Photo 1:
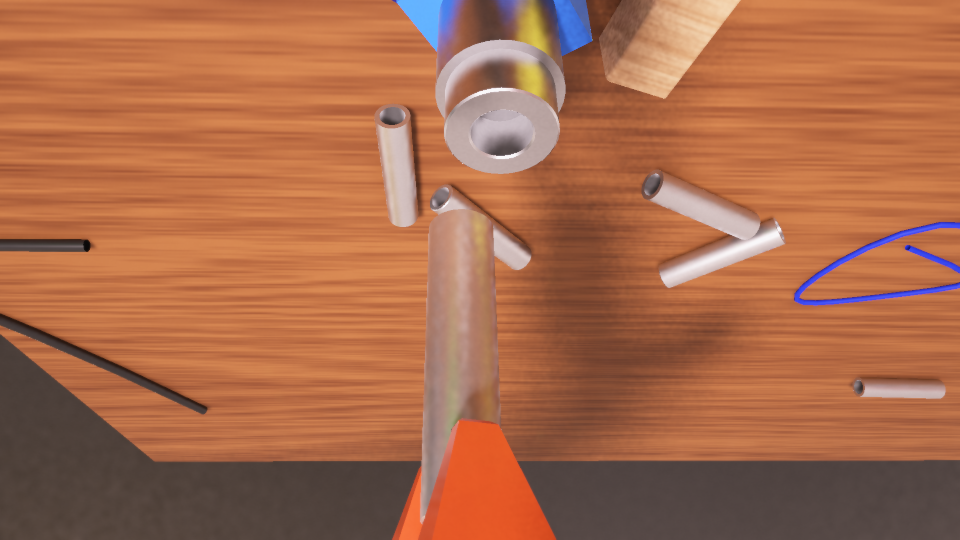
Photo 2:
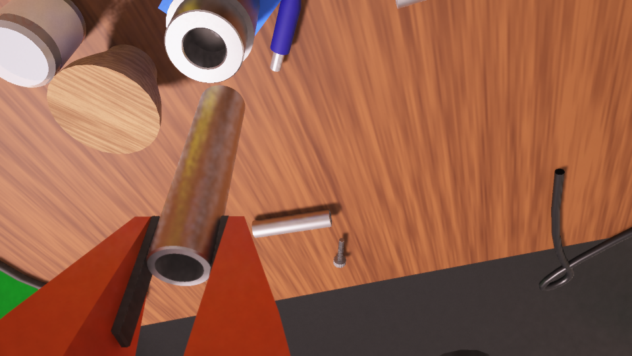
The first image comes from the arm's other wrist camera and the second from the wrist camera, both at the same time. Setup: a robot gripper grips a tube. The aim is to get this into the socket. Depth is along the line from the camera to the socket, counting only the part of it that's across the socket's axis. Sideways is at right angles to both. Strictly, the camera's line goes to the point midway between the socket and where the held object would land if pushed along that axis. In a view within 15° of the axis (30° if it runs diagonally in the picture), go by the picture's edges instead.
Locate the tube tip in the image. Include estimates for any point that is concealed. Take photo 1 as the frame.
[461, 230]
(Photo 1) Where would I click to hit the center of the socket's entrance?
[501, 135]
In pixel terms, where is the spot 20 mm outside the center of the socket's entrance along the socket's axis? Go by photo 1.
[504, 213]
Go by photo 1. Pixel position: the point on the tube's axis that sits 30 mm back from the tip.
[461, 375]
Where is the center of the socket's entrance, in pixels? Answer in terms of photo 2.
[204, 49]
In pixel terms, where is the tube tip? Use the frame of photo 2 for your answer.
[222, 104]
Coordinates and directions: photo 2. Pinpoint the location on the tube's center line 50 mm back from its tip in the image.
[183, 255]
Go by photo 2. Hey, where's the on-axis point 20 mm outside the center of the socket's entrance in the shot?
[191, 85]
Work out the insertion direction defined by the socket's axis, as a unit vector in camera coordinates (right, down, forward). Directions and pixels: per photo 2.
[-0.02, -0.70, 0.72]
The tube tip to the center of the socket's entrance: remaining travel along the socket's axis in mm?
20 mm
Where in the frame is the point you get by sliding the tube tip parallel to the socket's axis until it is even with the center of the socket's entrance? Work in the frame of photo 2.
[231, 67]
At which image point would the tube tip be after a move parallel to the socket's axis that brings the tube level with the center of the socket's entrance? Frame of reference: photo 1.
[461, 152]
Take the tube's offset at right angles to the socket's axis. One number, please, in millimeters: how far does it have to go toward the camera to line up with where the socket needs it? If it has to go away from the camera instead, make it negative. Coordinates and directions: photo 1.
+5 mm
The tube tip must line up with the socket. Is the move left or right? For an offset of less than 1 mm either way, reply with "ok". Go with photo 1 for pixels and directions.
right
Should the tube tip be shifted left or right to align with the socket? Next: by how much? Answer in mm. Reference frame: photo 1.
right, 8 mm
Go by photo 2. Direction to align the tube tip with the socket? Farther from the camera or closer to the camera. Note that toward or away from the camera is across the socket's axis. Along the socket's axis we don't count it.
closer
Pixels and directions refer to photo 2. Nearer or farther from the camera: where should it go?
nearer
